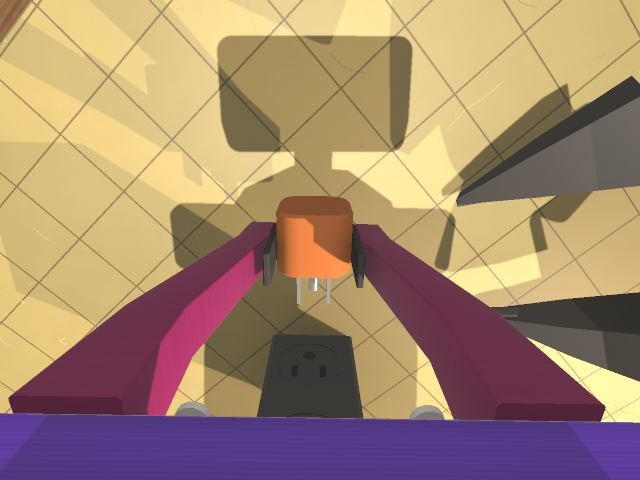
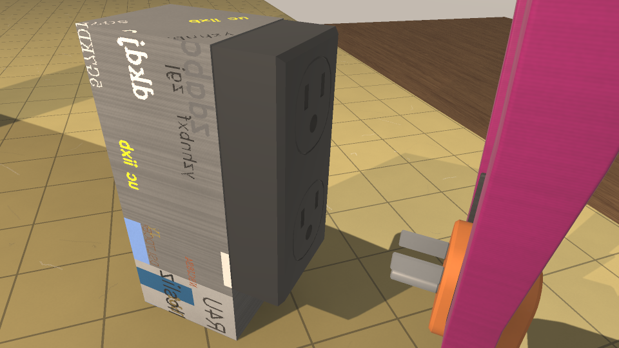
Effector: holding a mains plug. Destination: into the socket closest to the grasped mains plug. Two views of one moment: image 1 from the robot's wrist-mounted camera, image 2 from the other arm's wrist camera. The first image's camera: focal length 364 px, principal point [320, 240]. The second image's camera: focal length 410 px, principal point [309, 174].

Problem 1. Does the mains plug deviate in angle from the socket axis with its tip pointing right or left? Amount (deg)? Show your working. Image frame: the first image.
Tip at [313, 295]
30 mm back along its center line: [314, 232]
If it were straight, that would be at [314, 232]
The difference has a component of 0.4 px left
At about 2.36 px/mm, that's 0.4 / 2.36 = 0.2 mm
Its rear end leans asin(0.2 / 30) = 0° that way
Answer: 0°
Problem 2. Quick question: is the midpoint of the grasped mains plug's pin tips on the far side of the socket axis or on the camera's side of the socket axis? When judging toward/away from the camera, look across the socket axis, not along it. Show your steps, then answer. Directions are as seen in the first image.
The first image: tip at [313, 295], socket at [309, 363]
The second image: tip at [393, 259], socket at [309, 219]
Let g be the gap along the axis, d the offset away from the first image's camera, and s the offset to the right in the first image
s ≈ 1.4 mm
In the first image it looks 29.1 mm out along the axis: 0.79 g + 0.62 d = 29.1
In the second image it looks 4.7 mm across the axis (down is positive): 0.77 d + 0.64 s = 4.7
Solving: g = 33.0 mm, d = 4.9 mm
Answer: Far side
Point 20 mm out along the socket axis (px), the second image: [360, 235]
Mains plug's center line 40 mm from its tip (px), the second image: [517, 297]
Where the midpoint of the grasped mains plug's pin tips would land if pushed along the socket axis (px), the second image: [307, 232]
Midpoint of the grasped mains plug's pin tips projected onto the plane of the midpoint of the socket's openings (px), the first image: [312, 356]
